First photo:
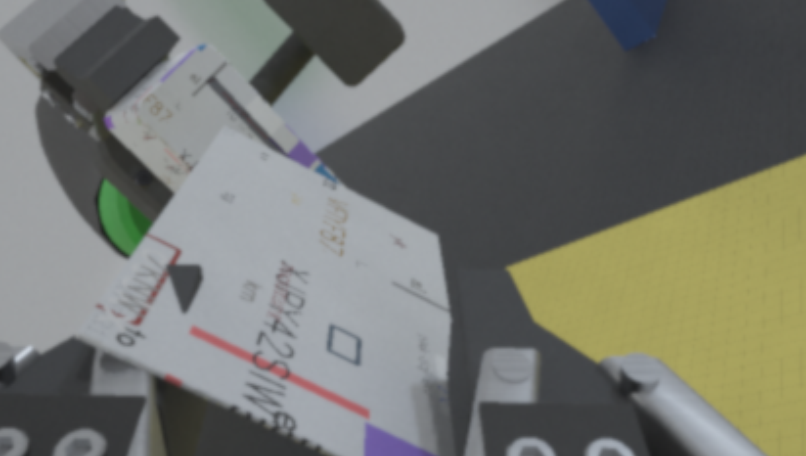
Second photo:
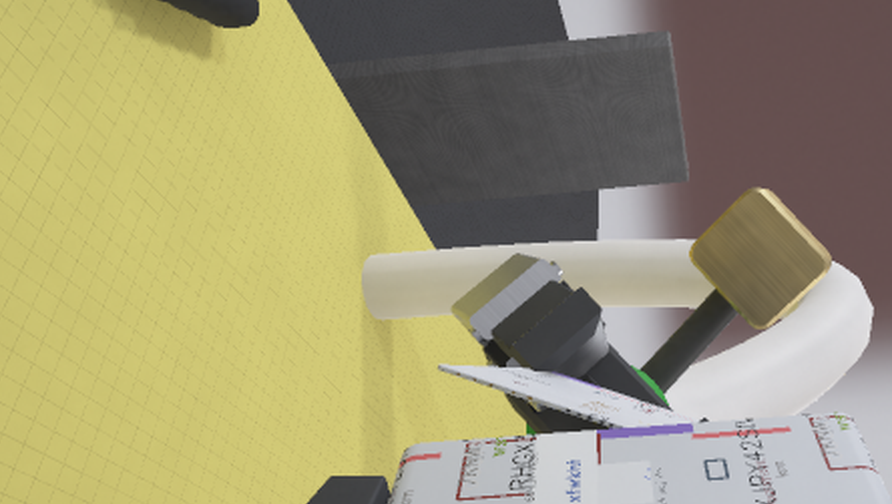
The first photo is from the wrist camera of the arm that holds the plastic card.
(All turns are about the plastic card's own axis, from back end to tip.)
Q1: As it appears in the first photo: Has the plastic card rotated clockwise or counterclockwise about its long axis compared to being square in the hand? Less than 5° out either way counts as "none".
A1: Clockwise
